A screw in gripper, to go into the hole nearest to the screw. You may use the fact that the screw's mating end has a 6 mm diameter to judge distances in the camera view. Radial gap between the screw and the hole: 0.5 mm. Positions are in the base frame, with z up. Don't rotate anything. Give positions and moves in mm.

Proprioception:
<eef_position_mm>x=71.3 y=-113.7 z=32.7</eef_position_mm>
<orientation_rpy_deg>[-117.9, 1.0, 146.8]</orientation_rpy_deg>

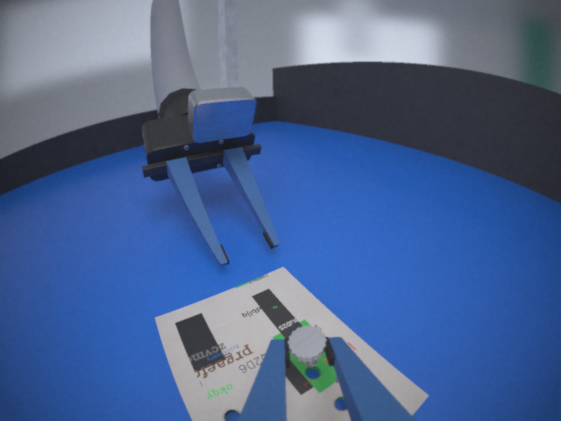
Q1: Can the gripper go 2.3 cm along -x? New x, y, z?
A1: x=48.3 y=-113.7 z=32.7
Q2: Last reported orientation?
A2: [-117.9, 1.0, 146.8]
